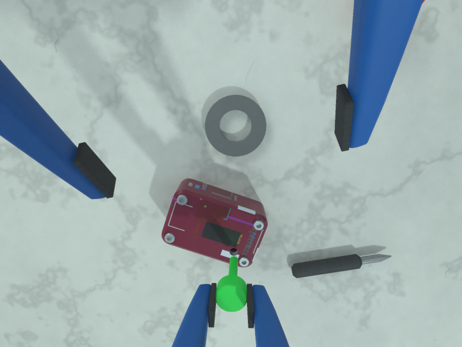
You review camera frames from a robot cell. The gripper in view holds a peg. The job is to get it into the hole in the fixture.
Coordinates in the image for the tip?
(234, 259)
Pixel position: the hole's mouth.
(233, 251)
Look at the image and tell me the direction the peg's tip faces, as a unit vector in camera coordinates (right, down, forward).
[0.05, -0.25, 0.97]
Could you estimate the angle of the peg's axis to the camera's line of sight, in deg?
30
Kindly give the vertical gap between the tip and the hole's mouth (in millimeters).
7.9
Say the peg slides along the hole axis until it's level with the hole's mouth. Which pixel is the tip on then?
(234, 252)
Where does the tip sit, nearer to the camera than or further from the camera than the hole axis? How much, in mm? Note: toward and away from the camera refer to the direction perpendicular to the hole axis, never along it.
0.7 mm further
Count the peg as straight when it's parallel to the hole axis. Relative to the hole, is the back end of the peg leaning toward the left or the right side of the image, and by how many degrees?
Toward the left side, 2 degrees
